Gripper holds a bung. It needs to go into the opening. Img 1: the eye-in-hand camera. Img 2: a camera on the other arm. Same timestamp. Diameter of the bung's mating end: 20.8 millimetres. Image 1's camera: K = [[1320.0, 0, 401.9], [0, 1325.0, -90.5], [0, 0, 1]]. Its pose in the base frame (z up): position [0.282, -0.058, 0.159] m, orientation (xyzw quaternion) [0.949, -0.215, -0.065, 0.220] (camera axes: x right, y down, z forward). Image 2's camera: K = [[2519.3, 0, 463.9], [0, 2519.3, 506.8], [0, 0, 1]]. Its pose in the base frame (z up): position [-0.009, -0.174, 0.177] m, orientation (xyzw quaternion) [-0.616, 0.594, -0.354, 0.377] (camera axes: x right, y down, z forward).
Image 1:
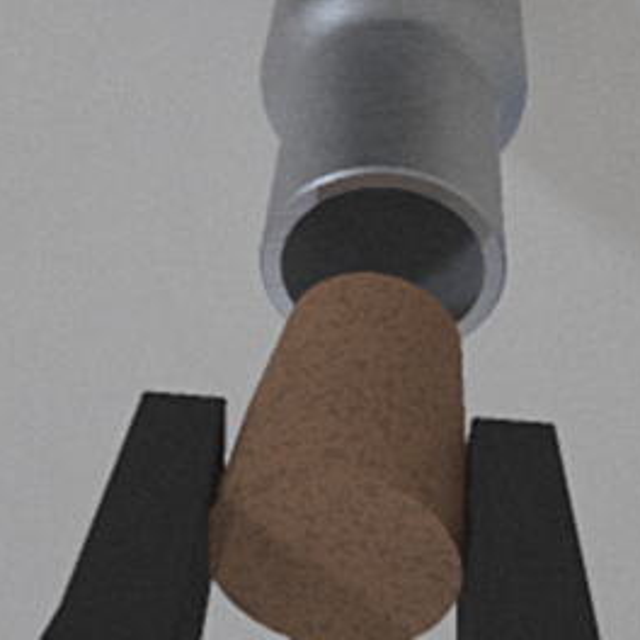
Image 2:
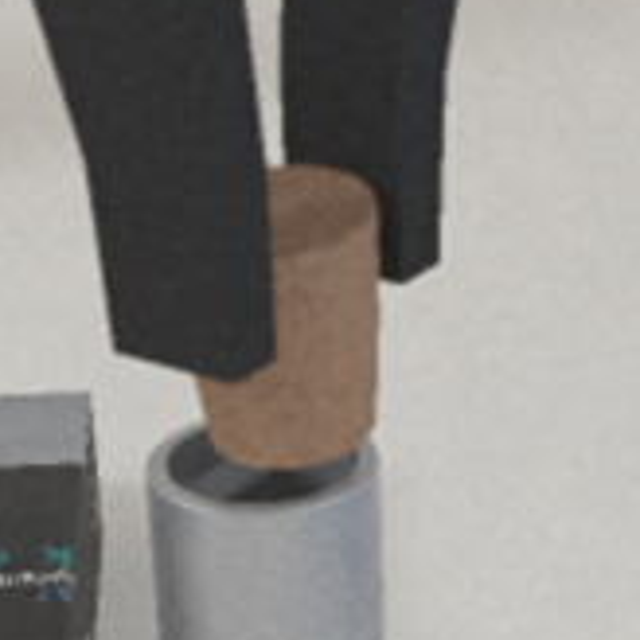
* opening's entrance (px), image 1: [382, 269]
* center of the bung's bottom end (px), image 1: [373, 342]
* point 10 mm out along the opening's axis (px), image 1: [378, 341]
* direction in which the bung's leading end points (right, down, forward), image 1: [0.12, -0.43, 0.89]
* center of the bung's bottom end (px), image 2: [293, 425]
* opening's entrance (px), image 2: [262, 459]
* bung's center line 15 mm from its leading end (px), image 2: [278, 301]
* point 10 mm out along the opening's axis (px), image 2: [257, 375]
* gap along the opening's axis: 5.4 mm
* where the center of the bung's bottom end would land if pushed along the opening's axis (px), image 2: [295, 470]
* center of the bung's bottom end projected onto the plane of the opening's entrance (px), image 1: [376, 304]

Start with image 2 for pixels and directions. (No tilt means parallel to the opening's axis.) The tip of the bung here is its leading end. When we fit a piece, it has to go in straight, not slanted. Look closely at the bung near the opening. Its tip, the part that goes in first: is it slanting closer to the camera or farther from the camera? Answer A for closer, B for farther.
B

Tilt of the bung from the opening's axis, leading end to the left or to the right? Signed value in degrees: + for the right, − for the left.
4

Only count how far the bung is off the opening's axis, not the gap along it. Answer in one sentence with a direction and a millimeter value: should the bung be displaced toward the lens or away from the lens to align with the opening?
It should be displaced 3.2 mm away from the lens.

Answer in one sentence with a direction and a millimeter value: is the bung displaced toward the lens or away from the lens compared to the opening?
It is displaced 3.2 mm toward the lens.

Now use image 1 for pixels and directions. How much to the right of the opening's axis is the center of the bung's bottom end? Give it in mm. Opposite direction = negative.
-0.4

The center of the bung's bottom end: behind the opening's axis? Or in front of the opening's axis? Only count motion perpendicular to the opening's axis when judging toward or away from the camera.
behind

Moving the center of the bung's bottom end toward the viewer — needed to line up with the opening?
yes
